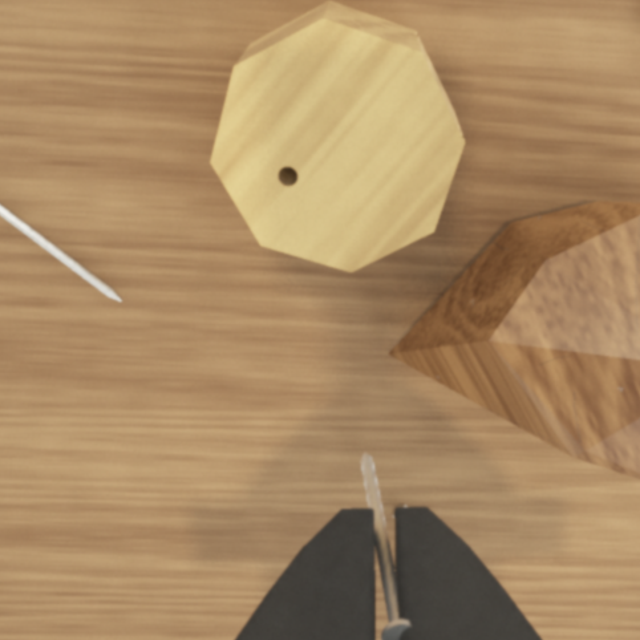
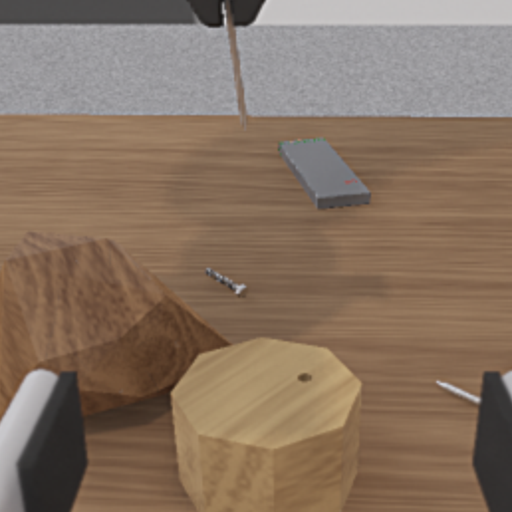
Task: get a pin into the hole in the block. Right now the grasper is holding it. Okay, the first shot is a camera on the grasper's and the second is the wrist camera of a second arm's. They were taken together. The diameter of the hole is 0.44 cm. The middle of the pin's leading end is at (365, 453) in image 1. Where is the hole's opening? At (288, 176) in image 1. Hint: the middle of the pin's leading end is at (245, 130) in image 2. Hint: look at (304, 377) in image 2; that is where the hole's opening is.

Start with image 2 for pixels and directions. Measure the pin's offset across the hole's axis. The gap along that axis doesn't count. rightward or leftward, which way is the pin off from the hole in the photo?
leftward
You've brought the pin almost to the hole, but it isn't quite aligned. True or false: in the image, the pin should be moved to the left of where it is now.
False
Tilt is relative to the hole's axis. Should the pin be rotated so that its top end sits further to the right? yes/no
yes
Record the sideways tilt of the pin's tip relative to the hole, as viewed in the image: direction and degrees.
Right, 5°
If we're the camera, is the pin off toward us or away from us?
away from us
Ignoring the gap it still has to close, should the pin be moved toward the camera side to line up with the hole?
Yes
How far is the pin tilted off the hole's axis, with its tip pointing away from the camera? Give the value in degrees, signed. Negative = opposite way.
5
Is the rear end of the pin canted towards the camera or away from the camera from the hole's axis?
towards
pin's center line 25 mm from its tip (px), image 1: (378, 520)
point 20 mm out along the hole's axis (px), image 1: (280, 202)
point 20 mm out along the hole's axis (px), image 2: (305, 318)
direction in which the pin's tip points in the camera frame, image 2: [0.10, 0.77, 0.63]
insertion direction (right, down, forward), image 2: [0.01, 0.82, 0.57]
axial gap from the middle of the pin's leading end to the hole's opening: 62 mm
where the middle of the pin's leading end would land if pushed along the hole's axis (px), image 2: (252, 318)
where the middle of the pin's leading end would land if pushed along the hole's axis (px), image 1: (367, 319)
